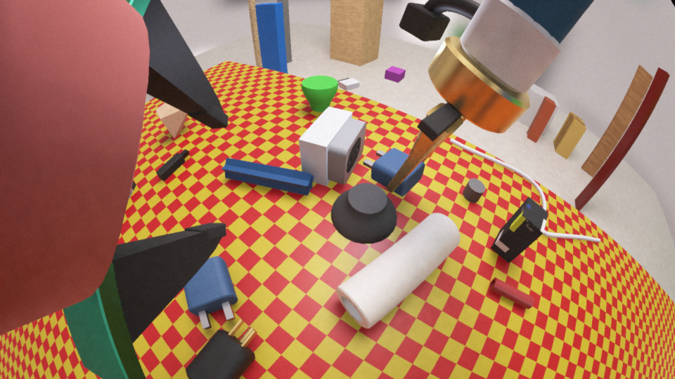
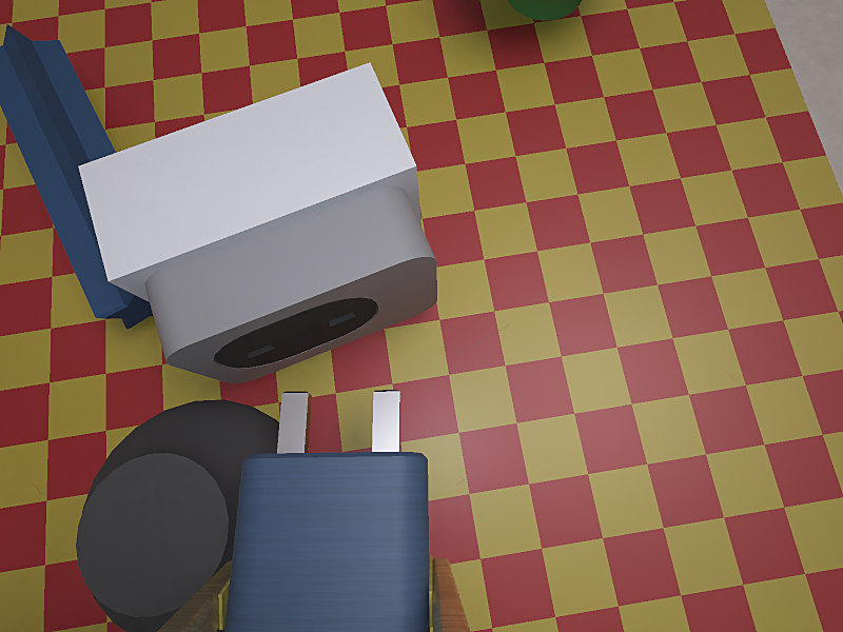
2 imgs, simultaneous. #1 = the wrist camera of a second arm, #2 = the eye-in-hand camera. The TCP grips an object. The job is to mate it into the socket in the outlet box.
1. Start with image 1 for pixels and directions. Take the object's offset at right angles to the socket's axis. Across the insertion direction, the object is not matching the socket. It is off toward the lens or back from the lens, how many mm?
Back from the lens, 3.6 mm.
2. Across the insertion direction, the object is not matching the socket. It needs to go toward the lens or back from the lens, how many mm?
Toward the lens, 3.6 mm.
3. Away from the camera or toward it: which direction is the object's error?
Away from the camera.
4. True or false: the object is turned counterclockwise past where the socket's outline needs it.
False
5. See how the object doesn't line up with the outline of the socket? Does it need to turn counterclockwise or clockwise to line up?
counterclockwise
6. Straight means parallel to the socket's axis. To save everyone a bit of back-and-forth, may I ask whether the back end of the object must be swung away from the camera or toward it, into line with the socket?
Away
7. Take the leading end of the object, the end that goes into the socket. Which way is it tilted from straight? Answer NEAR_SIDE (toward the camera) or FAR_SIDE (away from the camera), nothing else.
FAR_SIDE
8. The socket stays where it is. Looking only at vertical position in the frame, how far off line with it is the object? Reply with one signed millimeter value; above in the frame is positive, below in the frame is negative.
+3.5 mm
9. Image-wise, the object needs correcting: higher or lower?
Lower
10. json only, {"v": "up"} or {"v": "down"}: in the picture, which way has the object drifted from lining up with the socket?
{"v": "up"}
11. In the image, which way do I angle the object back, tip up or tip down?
Tip down
